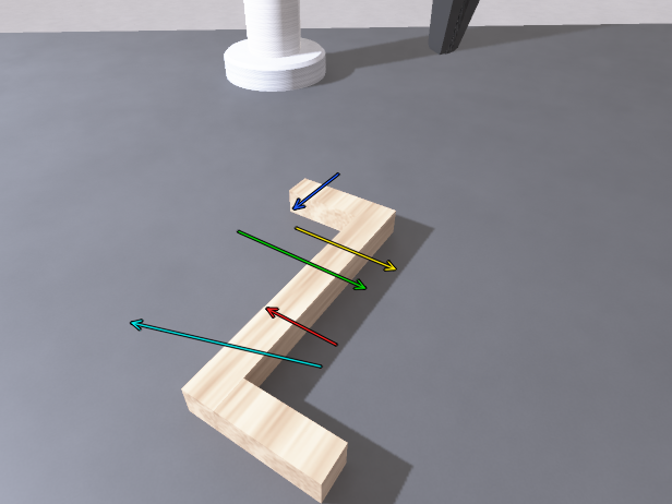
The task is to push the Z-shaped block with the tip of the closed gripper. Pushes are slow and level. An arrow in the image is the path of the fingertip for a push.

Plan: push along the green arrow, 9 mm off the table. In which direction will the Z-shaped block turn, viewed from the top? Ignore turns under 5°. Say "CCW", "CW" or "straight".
CW

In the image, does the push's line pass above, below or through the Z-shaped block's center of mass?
Above it

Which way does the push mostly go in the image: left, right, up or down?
right

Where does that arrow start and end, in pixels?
From [238, 231] to [364, 287]
